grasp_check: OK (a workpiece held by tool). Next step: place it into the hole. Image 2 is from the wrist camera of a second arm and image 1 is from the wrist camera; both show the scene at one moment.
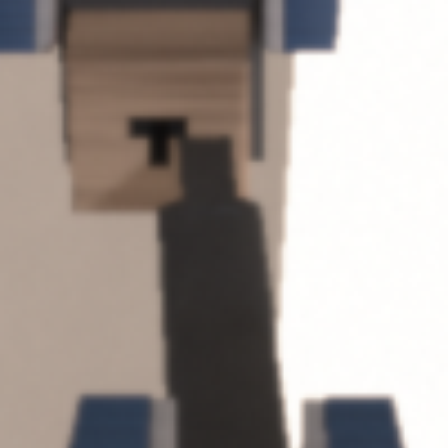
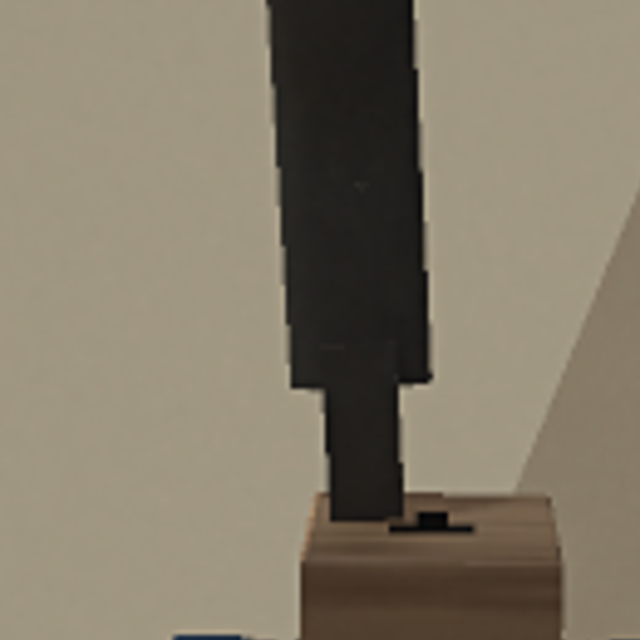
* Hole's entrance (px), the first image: [158, 141]
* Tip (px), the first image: [204, 157]
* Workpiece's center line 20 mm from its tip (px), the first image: [216, 291]
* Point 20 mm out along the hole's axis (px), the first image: [151, 276]
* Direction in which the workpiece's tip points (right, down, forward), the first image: [-0.06, -0.54, 0.84]
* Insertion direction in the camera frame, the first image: [0.00, -0.55, 0.84]
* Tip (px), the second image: [368, 512]
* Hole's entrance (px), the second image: [431, 523]
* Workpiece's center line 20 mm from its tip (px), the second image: [351, 203]
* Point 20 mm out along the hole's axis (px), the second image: [434, 211]
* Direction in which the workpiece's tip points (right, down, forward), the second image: [0.05, 0.98, 0.20]
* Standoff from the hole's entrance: 0 mm
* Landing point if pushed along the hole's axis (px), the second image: [368, 516]
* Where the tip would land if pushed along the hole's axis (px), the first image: [204, 155]
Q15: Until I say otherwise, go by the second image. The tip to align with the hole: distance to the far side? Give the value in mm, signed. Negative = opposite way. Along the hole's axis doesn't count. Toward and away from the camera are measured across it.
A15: -2
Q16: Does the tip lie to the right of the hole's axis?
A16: No
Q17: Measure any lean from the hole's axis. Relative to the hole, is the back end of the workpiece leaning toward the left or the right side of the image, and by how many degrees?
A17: Toward the left side, 3 degrees
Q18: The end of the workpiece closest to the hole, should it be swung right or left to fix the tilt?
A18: It should be swung left.
